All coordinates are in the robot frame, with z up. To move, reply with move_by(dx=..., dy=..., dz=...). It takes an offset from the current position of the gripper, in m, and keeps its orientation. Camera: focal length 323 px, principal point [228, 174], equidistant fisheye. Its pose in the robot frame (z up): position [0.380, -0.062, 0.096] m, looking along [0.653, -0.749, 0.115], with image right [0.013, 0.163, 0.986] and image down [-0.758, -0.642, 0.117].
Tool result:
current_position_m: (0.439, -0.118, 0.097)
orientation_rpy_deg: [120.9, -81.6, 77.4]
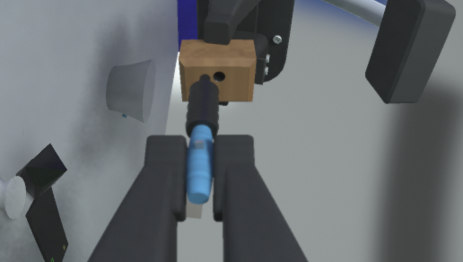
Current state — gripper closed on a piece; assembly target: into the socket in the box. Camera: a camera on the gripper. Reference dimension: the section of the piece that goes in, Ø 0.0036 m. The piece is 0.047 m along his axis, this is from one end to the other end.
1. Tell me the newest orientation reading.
[120.9, -81.6, 77.4]
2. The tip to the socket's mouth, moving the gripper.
move_by(dx=0.007, dy=-0.003, dz=0.005)
